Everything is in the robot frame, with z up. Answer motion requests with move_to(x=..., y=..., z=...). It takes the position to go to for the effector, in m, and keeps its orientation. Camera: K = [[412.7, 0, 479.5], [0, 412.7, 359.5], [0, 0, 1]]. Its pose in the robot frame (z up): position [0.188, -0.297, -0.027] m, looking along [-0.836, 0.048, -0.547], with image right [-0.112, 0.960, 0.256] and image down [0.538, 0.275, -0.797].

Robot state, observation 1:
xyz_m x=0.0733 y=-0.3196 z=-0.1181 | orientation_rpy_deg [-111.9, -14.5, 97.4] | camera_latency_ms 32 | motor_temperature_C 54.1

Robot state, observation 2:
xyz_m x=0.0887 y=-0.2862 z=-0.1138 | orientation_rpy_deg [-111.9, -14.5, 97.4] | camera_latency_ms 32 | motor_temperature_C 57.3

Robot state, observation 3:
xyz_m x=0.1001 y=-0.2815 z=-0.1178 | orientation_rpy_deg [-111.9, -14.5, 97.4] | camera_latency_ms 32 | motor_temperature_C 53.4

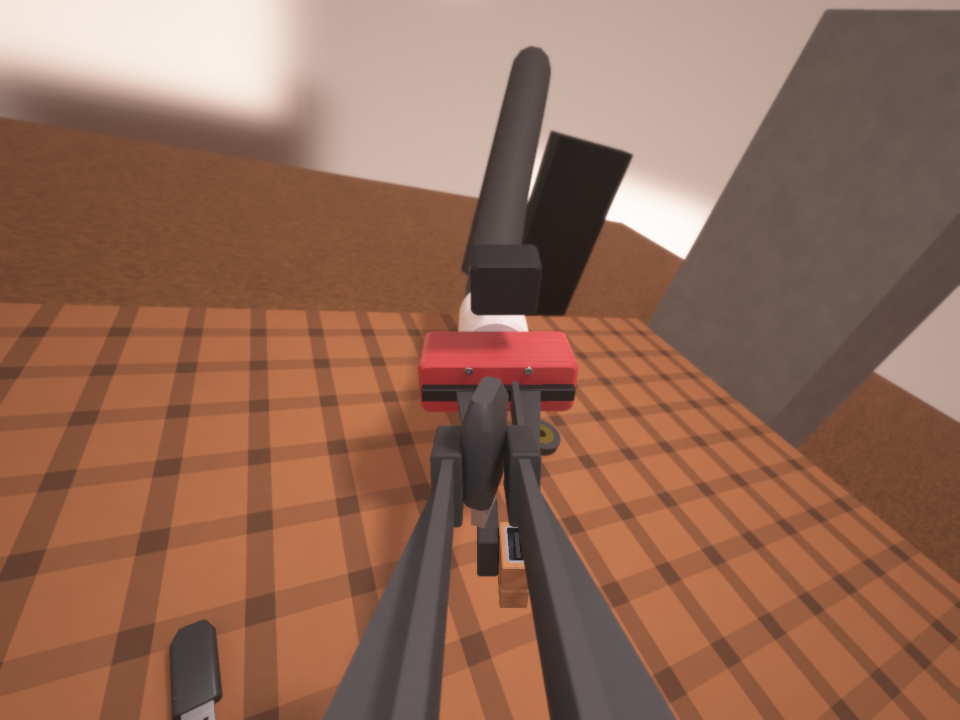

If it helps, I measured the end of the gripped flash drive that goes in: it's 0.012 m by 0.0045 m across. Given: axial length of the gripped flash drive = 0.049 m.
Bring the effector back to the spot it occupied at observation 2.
move_to(x=0.0887, y=-0.2862, z=-0.1138)
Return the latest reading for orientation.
[-111.9, -14.5, 97.4]
